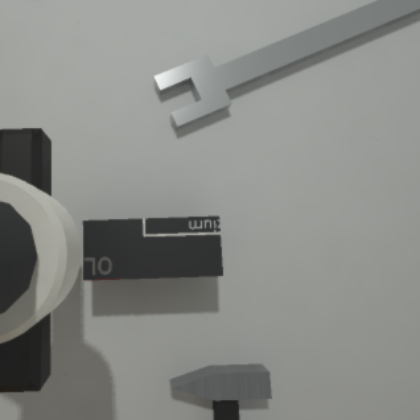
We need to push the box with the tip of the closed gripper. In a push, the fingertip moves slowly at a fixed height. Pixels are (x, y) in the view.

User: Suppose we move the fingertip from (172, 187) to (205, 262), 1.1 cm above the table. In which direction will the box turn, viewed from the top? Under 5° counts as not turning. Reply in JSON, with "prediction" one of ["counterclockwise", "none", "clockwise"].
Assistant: {"prediction": "clockwise"}
